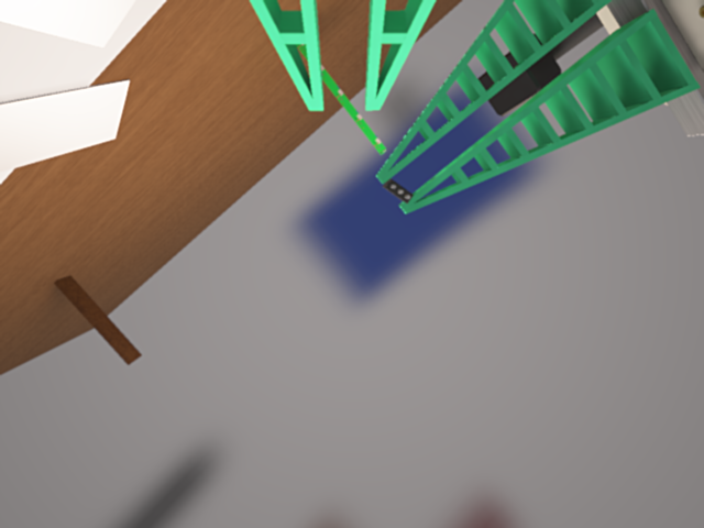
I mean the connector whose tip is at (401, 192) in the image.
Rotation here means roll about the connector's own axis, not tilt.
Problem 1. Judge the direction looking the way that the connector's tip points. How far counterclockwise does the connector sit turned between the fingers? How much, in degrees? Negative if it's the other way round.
-16
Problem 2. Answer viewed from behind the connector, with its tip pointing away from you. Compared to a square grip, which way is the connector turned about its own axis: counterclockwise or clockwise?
Clockwise
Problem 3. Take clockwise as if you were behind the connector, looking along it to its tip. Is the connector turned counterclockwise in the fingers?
No
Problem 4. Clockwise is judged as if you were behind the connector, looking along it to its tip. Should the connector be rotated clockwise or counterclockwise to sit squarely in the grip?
Counterclockwise
